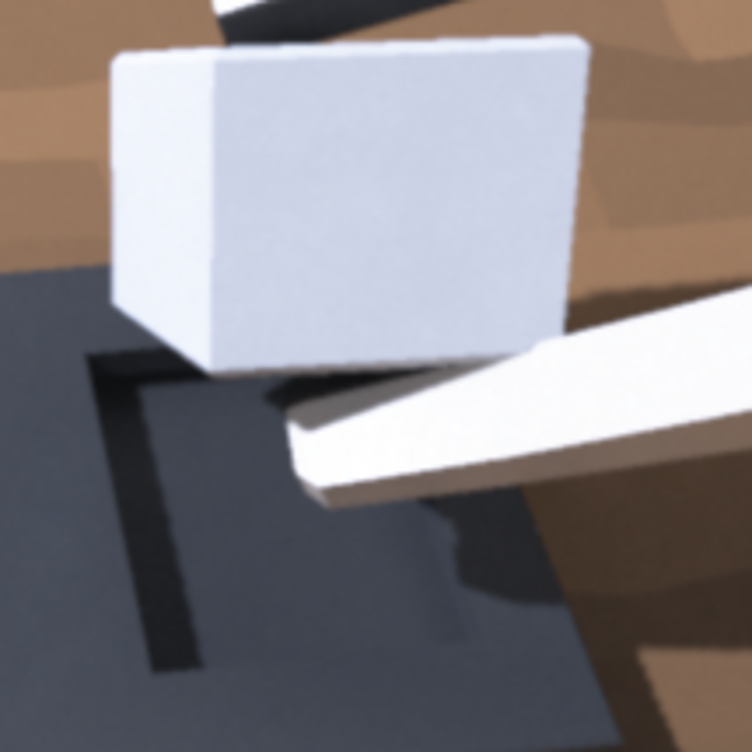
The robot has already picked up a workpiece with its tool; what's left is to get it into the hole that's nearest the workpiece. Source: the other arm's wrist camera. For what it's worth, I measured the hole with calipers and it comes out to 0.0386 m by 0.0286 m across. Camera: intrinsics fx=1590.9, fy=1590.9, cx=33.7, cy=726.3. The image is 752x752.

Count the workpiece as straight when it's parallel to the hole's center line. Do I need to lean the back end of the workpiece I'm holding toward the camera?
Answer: Yes.
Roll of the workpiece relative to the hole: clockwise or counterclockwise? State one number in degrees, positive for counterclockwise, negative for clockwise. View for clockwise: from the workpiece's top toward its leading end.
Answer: 1
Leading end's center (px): [311, 332]
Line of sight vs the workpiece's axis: 81°
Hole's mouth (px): [271, 487]
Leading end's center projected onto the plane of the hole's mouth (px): [282, 483]
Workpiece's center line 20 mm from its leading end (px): [320, 67]
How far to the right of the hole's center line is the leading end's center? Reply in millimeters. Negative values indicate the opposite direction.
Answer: 1.0
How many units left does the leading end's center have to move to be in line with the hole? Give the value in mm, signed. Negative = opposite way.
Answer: 1.0
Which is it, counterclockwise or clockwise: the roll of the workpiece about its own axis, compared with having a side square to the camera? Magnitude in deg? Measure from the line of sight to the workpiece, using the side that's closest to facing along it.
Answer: Counterclockwise, 17°
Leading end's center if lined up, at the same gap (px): [298, 336]
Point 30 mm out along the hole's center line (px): [320, 215]
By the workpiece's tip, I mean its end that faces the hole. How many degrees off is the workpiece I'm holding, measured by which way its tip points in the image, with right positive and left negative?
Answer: 9°
